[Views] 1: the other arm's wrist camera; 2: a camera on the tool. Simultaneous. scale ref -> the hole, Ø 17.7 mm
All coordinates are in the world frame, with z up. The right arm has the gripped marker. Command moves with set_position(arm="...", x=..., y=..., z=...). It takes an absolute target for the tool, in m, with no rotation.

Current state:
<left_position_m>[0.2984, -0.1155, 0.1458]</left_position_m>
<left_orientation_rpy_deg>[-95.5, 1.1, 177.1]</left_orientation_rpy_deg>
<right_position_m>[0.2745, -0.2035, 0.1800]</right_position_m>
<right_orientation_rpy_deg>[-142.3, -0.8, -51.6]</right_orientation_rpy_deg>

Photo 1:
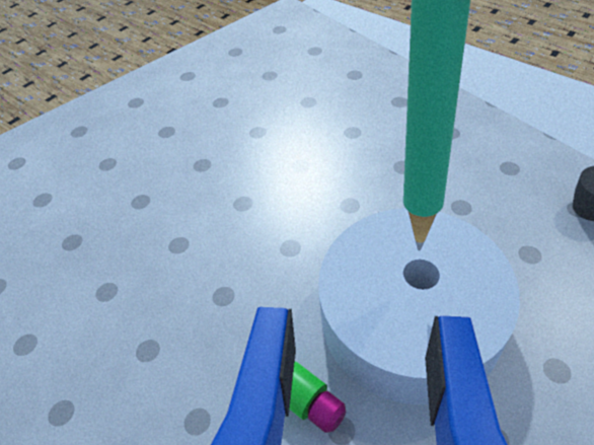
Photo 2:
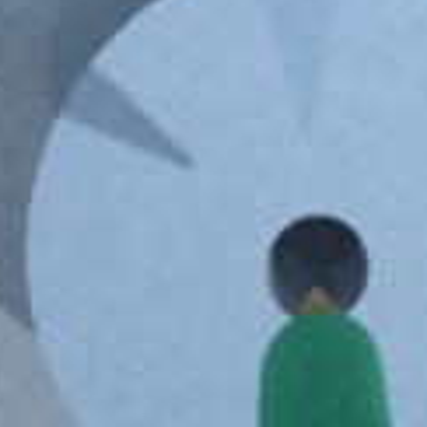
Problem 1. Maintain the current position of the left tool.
set_position(arm="left", x=0.2984, y=-0.1155, z=0.1458)
